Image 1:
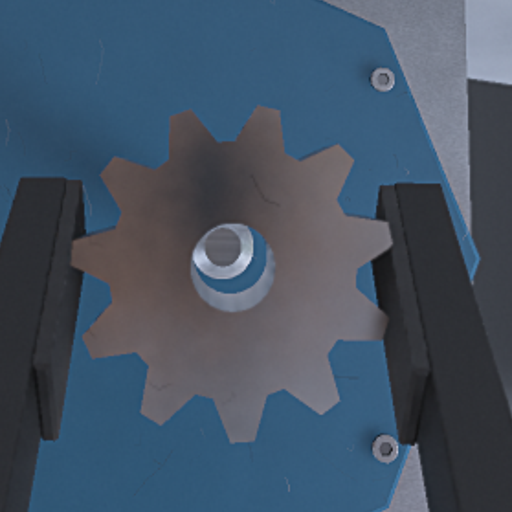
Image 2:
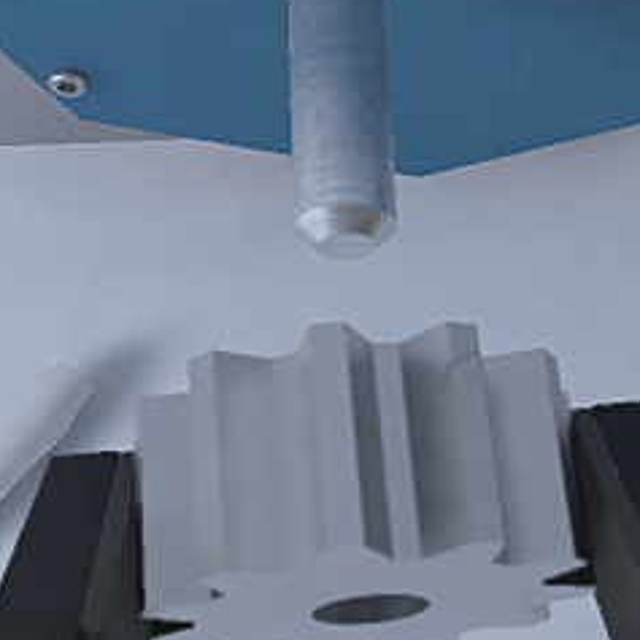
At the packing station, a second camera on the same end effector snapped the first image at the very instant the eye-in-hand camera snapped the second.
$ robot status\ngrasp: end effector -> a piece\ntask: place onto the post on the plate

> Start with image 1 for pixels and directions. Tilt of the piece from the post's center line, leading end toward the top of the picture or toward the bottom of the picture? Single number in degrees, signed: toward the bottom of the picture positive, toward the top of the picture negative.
-1
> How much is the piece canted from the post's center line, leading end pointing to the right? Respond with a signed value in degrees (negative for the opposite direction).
+3
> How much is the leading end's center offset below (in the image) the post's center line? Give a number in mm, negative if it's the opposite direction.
0
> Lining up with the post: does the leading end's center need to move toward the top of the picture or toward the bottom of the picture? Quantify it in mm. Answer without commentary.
0 mm
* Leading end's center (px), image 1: (230, 255)
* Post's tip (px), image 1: (223, 247)
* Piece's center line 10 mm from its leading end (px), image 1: (231, 261)
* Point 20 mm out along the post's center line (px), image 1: (232, 256)
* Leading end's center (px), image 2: (352, 411)
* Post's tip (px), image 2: (346, 247)
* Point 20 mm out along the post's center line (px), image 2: (354, 448)
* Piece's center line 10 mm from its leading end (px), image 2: (362, 518)
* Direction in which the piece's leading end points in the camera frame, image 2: [-0.10, -0.91, 0.40]
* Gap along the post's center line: 17 mm
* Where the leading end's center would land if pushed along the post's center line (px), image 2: (346, 246)
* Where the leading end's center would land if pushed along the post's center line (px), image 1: (223, 247)
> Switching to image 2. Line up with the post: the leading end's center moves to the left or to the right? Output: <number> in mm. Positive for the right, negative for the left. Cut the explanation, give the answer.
0
